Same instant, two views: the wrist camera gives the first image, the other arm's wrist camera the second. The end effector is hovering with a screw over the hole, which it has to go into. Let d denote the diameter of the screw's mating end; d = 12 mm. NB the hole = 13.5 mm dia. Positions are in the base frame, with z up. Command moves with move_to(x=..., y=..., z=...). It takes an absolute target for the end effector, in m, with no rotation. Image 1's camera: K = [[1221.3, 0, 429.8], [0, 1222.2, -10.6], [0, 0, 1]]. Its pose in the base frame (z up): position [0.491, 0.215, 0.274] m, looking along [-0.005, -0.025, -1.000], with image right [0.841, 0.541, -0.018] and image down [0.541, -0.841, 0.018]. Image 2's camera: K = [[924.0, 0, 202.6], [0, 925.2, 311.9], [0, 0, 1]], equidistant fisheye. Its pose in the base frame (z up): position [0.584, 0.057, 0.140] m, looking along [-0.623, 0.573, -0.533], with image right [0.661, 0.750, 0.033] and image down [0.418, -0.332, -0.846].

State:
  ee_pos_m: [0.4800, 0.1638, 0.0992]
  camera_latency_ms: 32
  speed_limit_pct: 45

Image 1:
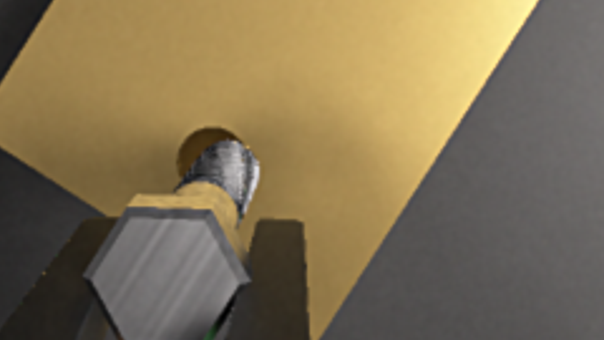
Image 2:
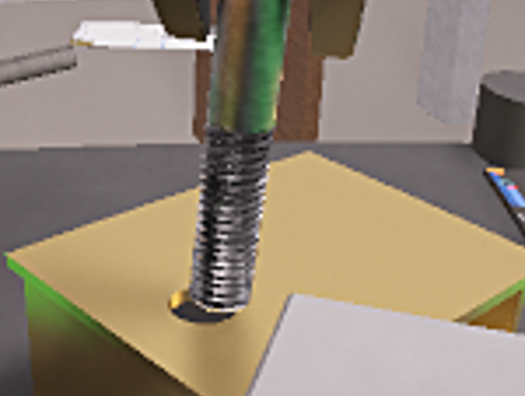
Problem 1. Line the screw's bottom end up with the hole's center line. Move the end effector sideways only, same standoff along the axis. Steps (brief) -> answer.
Now at [0.4800, 0.1638, 0.0992]
Move by [-0.0035, -0.0010, 0.0000]
x: 0.4800 - 0.0035 = 0.4765
y: 0.1638 - 0.0010 = 0.1628
z: 0.0992 + 0.0000 = 0.0992
Answer: move_to(x=0.4765, y=0.1628, z=0.0992)
